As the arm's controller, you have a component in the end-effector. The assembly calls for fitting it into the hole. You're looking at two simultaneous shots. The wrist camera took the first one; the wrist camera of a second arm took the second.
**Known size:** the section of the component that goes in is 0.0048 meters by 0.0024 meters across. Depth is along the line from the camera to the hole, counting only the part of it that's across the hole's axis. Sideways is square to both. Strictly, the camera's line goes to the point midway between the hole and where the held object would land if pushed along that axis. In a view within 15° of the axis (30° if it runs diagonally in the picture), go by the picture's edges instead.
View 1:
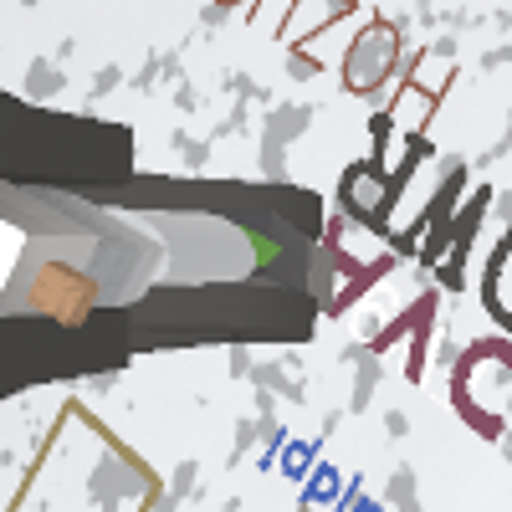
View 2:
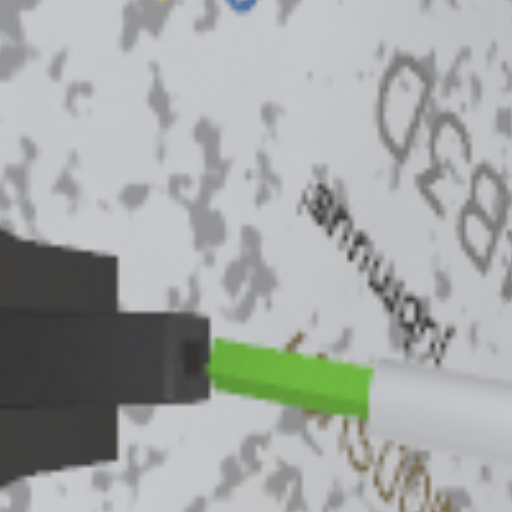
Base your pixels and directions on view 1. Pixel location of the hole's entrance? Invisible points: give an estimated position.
(224, 242)
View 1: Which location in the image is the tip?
(257, 247)
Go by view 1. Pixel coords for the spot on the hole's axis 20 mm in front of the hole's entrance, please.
(151, 200)
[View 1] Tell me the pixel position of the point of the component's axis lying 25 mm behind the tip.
(170, 246)
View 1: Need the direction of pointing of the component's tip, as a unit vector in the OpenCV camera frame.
[0.35, -0.03, 0.94]
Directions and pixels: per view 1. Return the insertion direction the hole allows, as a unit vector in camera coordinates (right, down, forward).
[0.37, 0.16, 0.92]
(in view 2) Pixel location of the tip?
(215, 366)
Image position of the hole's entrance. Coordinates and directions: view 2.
(192, 358)
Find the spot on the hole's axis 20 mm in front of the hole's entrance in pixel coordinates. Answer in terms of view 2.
(461, 358)
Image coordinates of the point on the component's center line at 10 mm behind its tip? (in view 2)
(342, 391)
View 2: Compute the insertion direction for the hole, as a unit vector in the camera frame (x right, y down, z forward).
[-0.93, 0.00, 0.36]
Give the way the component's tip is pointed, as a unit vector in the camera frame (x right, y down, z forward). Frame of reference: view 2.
[-0.93, -0.18, 0.33]
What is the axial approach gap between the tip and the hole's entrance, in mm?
0
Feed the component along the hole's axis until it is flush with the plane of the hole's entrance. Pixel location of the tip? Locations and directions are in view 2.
(209, 366)
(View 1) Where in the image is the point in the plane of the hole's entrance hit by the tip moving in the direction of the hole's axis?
(259, 248)
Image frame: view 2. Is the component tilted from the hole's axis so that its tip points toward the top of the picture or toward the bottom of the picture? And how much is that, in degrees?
10° up
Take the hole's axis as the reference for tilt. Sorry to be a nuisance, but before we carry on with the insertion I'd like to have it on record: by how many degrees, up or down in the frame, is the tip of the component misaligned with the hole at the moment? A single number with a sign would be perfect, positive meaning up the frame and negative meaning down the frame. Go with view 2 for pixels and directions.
+10°
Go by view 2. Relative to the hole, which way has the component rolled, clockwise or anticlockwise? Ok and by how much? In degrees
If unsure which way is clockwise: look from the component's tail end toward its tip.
28° clockwise
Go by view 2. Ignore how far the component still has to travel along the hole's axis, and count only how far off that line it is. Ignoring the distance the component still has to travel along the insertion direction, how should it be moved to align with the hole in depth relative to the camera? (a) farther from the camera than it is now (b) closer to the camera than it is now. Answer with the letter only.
b
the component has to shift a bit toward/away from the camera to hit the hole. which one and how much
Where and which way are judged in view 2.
toward, 4 mm
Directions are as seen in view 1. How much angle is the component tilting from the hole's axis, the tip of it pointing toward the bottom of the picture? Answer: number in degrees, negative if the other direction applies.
-9
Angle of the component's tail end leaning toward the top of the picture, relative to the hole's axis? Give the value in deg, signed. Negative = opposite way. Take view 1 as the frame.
-9
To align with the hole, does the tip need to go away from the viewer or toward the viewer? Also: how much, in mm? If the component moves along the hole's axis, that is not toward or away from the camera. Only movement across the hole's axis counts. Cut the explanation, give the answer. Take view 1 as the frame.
4 mm away
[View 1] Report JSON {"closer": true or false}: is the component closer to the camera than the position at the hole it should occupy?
{"closer": true}
